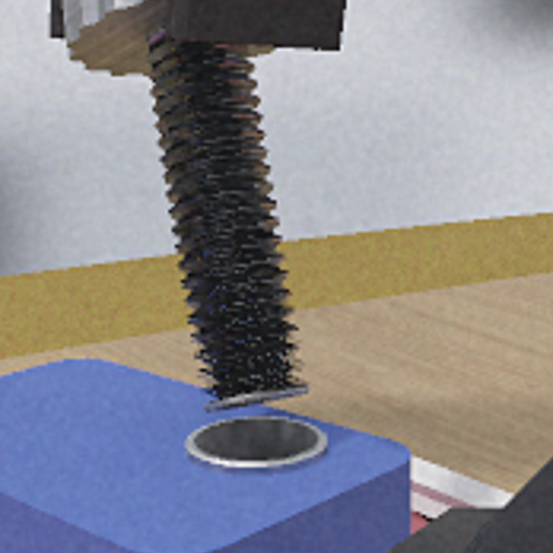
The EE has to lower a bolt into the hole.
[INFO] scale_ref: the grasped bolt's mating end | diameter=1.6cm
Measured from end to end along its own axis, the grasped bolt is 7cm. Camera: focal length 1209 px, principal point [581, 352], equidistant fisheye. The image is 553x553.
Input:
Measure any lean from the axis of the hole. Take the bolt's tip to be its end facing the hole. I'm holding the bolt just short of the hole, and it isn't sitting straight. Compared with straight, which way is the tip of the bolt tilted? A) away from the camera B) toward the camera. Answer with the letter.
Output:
B
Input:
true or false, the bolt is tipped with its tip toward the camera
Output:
true
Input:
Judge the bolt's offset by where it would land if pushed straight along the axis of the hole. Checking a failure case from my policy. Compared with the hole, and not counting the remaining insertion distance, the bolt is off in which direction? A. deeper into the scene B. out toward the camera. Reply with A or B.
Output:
A
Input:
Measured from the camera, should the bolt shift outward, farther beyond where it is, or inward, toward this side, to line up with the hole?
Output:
Inward
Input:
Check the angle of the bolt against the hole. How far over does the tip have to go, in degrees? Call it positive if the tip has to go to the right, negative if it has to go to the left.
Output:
-10°
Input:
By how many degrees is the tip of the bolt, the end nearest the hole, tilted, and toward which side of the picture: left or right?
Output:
10° to the right
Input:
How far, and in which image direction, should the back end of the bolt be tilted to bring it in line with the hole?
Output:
10° to the right
